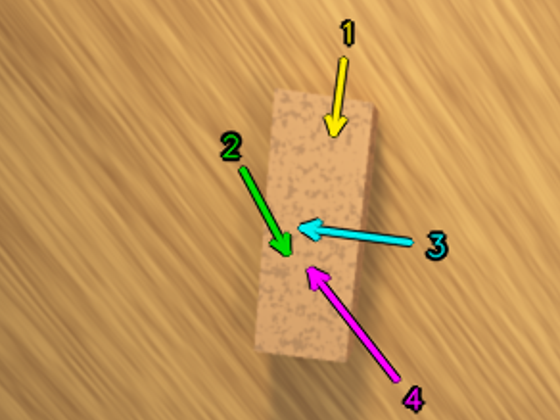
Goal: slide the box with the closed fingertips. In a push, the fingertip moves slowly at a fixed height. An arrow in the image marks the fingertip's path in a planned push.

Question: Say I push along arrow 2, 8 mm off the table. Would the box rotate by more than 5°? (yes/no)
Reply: yes
